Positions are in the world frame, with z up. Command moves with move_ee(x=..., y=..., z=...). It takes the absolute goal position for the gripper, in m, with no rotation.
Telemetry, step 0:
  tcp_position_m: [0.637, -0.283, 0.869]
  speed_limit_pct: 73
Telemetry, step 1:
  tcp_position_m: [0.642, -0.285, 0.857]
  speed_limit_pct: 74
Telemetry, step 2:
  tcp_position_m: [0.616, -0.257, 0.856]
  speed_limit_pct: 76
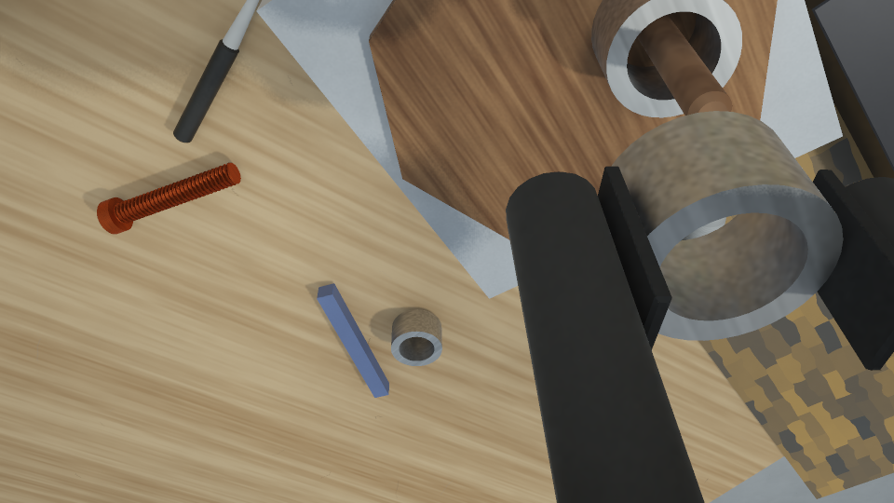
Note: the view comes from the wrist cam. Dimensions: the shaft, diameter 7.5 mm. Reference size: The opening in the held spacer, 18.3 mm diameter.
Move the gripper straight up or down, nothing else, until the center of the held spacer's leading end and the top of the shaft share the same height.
move_ee(x=0.616, y=-0.257, z=0.831)

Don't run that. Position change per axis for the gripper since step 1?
[-0.026, 0.028, -0.001]
